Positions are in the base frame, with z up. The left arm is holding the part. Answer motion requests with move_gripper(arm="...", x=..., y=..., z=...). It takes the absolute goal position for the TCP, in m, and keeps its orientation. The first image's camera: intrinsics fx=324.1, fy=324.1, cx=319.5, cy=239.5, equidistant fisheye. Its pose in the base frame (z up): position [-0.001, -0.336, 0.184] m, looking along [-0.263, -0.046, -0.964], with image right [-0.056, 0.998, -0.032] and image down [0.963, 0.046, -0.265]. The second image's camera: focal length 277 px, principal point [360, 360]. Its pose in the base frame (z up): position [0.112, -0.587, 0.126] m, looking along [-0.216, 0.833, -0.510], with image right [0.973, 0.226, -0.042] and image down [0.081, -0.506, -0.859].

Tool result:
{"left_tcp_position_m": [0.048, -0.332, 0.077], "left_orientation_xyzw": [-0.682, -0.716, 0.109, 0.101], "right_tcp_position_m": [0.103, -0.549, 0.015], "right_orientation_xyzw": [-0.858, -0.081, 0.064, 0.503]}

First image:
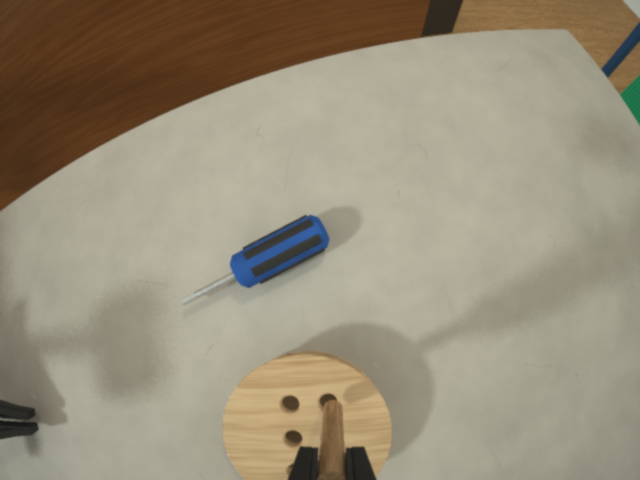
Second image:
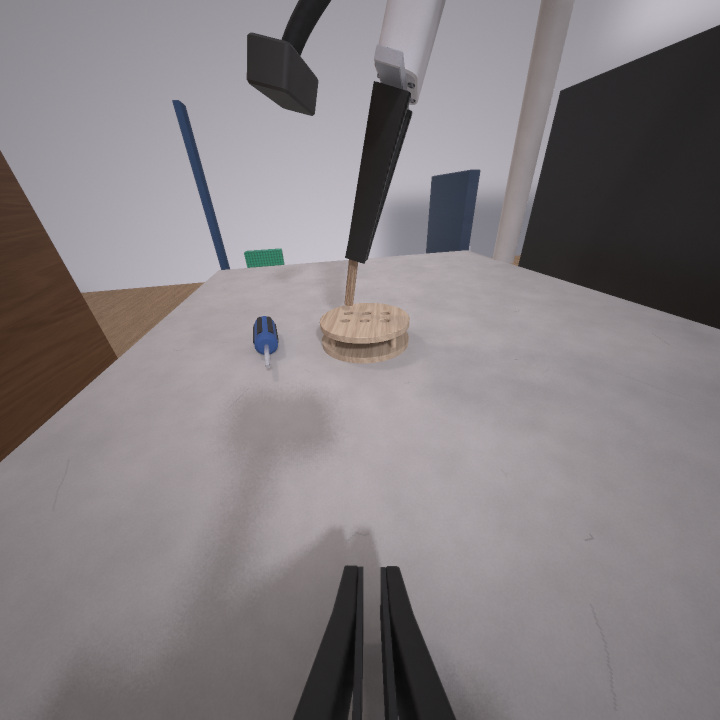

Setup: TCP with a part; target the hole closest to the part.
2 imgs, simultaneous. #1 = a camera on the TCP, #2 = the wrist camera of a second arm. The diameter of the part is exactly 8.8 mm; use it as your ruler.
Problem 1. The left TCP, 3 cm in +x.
move_gripper(arm="left", x=0.078, y=-0.332, z=0.077)
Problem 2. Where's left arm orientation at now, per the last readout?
[-0.682, -0.716, 0.109, 0.101]
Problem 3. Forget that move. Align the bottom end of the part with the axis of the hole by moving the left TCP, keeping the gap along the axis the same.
move_gripper(arm="left", x=0.047, y=-0.334, z=0.077)
